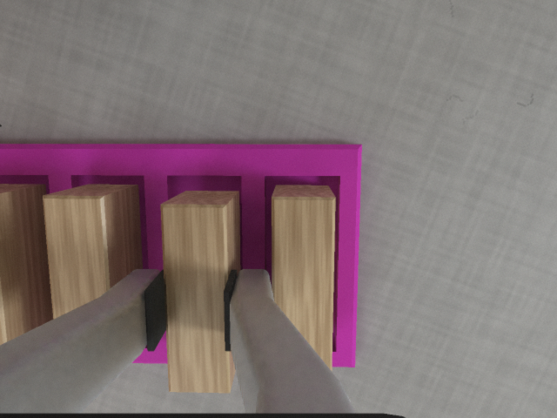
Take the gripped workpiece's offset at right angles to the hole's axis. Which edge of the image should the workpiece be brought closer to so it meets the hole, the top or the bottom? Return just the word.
top
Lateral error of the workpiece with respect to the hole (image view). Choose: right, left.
Right
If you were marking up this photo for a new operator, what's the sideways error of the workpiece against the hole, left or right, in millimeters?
Right, 3 mm
